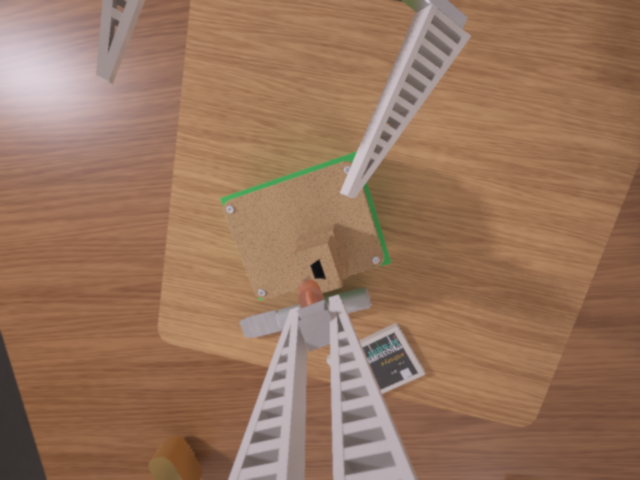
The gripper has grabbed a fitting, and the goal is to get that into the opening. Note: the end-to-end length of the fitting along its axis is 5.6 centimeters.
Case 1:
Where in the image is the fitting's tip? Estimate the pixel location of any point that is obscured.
x=308, y=284
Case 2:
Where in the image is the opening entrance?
x=317, y=270
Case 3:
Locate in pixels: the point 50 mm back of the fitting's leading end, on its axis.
x=317, y=323
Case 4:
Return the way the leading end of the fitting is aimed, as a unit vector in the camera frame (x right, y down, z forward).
[-0.08, -0.17, 0.98]
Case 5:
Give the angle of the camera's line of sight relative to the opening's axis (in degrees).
18°
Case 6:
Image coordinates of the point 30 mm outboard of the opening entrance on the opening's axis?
x=310, y=290
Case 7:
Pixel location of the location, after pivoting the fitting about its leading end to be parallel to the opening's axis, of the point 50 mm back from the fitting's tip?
x=291, y=330
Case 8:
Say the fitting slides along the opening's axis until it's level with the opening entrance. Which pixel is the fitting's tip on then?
x=311, y=278
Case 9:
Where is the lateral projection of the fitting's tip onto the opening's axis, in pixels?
x=315, y=276
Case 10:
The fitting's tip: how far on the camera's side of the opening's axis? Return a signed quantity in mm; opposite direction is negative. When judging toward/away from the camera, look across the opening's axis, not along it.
-5.2
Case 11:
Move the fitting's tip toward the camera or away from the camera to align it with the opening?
toward
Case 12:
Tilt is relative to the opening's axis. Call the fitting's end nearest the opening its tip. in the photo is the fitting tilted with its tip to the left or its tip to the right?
left
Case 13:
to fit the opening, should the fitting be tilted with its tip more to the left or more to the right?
right
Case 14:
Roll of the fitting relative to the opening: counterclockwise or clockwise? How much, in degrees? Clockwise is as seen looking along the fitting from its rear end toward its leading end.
counterclockwise, 2°
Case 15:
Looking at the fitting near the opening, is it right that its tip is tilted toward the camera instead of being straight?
No
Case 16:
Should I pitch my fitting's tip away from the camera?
No.
